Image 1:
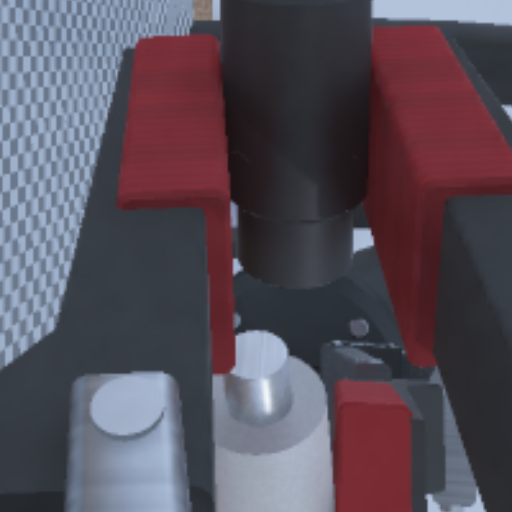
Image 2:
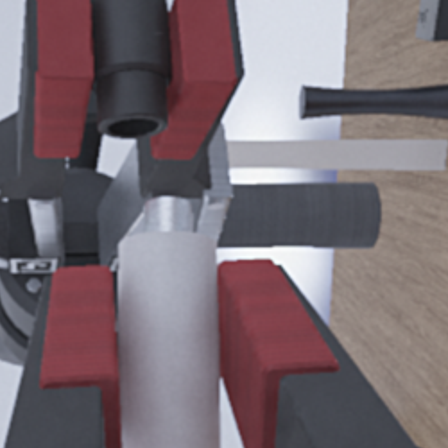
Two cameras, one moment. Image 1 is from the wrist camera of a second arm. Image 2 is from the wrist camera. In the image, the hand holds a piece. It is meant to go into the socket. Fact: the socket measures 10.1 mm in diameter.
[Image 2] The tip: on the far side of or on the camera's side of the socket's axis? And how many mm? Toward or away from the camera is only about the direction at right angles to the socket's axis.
3 mm to the camera's side
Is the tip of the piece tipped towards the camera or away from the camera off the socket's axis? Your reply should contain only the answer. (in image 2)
away
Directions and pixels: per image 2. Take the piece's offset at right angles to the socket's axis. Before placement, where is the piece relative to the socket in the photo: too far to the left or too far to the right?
It's too far to the right.
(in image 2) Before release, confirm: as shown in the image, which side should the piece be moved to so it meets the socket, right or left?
Left
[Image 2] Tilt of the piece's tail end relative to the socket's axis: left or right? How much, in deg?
4° left
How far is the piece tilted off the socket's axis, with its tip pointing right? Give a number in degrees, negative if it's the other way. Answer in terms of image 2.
4
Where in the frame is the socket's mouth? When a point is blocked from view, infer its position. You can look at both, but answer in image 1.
(294, 258)
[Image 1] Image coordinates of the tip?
(254, 353)
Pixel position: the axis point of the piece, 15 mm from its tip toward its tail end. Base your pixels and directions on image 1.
(264, 441)
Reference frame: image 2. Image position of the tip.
(167, 205)
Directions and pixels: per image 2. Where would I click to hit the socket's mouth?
(133, 128)
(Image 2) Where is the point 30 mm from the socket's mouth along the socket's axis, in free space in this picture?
(143, 283)
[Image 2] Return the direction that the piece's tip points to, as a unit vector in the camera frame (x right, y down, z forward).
[0.02, -0.96, 0.27]
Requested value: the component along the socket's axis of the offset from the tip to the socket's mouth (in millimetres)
16
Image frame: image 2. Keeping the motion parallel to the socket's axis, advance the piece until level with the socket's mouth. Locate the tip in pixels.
(161, 120)
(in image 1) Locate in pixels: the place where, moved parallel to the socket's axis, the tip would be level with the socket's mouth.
(253, 240)
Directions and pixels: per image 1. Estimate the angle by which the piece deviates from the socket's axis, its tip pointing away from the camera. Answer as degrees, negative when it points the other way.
-6
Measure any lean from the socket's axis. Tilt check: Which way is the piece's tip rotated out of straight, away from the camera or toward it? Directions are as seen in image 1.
The tip is rotated 6° toward the camera.
